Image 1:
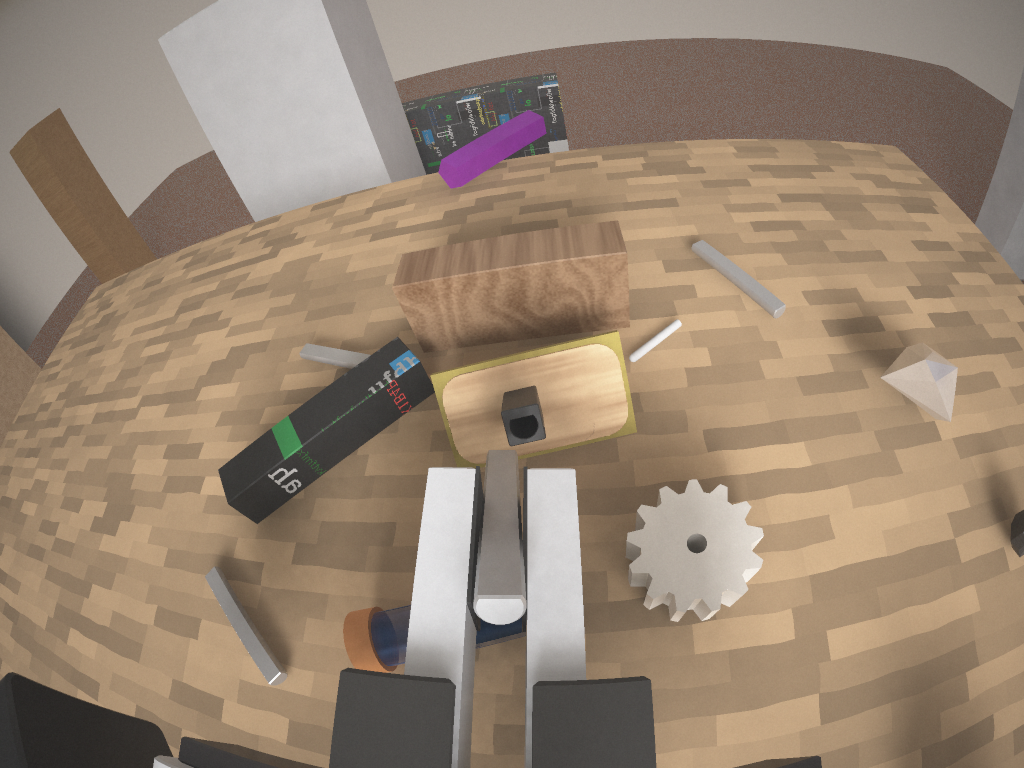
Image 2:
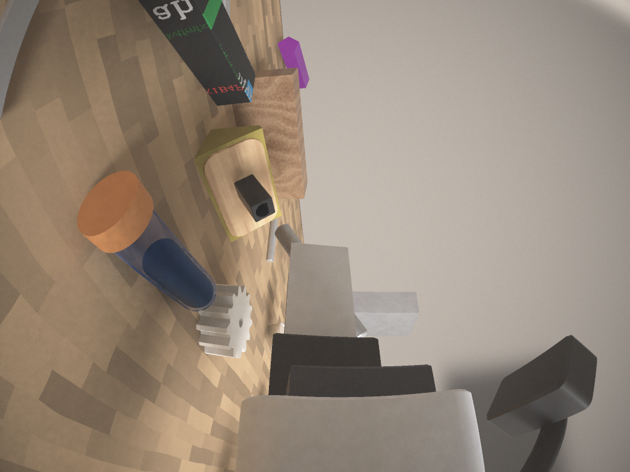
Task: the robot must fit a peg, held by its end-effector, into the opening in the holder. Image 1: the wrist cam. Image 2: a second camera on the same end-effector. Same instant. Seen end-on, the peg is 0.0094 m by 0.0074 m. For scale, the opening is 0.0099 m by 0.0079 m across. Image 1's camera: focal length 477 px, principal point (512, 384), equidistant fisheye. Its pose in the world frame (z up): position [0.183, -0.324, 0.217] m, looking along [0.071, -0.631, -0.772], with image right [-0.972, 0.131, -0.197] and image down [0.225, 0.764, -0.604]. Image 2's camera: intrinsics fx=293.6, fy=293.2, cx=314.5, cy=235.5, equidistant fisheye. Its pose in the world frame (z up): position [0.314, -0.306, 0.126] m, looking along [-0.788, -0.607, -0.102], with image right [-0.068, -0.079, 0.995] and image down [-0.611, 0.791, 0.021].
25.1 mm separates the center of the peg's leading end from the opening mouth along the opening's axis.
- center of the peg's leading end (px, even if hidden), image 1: (502, 457)
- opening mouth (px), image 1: (523, 425)
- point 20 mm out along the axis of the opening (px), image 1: (524, 446)
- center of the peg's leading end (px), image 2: (282, 230)
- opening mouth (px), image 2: (263, 210)
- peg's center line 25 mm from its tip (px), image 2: (307, 265)
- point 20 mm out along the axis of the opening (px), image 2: (280, 232)
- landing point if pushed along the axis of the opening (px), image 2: (261, 202)
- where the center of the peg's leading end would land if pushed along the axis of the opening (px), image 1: (504, 430)

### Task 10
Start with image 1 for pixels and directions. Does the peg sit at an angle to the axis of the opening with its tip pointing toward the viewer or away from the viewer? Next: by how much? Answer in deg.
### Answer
1 degree toward

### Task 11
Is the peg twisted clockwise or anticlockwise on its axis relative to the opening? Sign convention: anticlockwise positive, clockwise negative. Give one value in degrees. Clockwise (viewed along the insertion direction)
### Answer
-14

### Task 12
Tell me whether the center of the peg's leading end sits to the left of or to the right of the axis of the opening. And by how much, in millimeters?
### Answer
6.5 mm left

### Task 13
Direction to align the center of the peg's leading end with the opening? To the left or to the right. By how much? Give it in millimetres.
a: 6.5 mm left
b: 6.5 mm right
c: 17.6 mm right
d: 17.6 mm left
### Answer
b

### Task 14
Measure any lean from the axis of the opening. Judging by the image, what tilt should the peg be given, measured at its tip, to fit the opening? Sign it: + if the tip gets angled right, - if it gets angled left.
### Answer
2°

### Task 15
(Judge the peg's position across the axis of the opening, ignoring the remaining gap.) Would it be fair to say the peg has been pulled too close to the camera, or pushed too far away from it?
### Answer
pushed

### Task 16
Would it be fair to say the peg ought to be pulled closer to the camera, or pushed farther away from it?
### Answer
pulled

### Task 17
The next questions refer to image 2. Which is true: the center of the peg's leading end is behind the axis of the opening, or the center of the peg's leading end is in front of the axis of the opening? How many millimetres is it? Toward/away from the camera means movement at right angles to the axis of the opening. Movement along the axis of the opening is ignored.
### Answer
6.6 mm in front

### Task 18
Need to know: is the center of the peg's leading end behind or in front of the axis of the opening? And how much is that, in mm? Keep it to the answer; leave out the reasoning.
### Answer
6.6 mm in front
